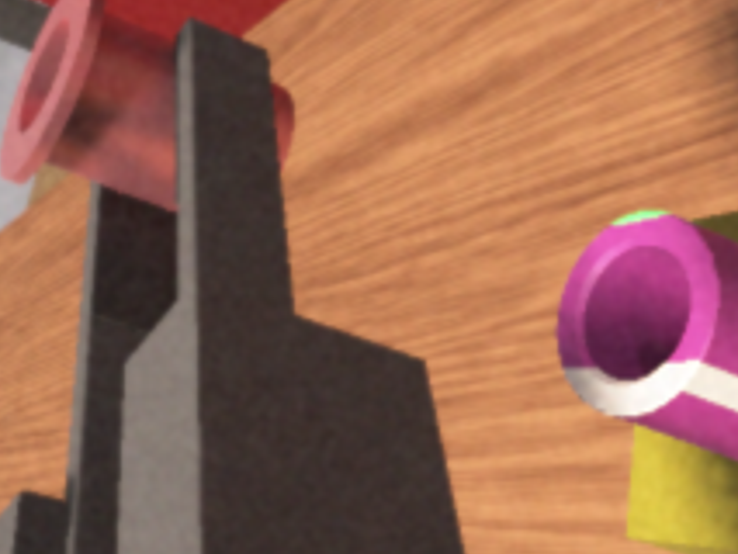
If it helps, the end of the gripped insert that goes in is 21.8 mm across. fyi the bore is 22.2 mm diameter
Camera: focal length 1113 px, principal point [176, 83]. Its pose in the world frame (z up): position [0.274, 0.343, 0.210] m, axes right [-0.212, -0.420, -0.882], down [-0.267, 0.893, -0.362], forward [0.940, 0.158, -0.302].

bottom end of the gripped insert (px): [253, 157]
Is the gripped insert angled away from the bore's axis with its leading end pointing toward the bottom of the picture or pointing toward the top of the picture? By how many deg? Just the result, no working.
0°
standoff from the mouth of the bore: 68.8 mm
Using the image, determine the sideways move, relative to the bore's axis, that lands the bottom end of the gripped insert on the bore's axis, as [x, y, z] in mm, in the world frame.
[-1.4, 0.2, 0.0]
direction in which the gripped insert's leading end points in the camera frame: [0.88, 0.36, 0.30]
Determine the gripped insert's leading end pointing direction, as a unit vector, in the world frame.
[0.00, 0.00, -1.00]
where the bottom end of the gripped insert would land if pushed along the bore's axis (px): [624, 304]
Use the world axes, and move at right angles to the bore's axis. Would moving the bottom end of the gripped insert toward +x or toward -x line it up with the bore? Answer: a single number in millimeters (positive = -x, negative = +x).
1.4
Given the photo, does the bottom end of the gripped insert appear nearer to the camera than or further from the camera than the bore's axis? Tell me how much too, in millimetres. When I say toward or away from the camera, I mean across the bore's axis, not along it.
further, 1.3 mm
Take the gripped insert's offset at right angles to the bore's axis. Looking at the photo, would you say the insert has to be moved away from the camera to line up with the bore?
No
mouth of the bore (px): [629, 309]
